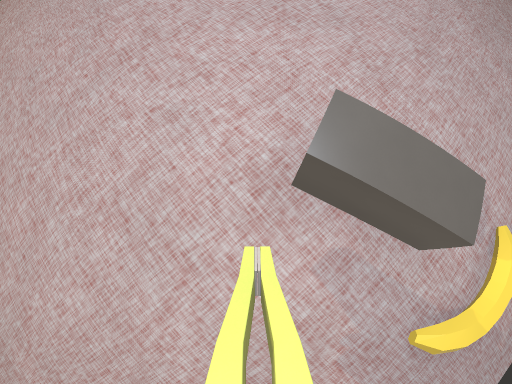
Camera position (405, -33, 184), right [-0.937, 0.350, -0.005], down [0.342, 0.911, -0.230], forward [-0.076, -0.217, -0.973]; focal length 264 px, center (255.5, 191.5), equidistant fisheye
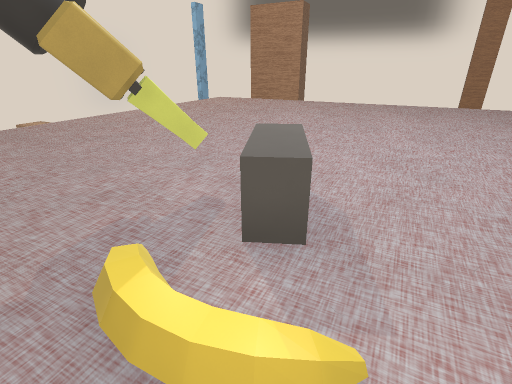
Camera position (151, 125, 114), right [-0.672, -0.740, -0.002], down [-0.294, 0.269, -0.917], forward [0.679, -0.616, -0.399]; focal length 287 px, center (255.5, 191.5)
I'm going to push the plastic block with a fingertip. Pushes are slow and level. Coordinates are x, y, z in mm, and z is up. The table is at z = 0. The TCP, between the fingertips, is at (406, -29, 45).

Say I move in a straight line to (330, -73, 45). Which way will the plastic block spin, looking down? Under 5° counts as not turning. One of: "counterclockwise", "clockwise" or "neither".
clockwise
